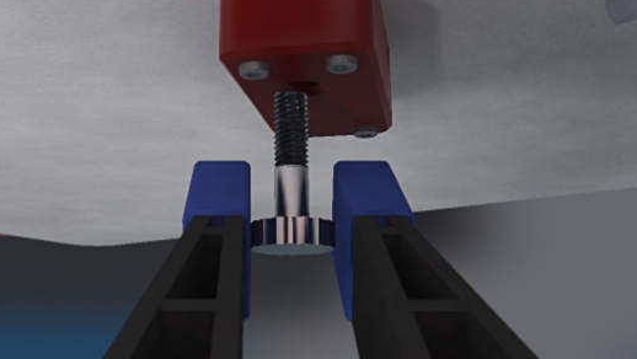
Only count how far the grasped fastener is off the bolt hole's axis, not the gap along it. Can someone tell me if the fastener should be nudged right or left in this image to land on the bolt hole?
It should be nudged right.
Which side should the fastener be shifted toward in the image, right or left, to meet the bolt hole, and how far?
Right, 2.2 mm
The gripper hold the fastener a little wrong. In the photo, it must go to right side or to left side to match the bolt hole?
Right side
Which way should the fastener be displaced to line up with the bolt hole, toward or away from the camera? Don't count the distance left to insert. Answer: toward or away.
away
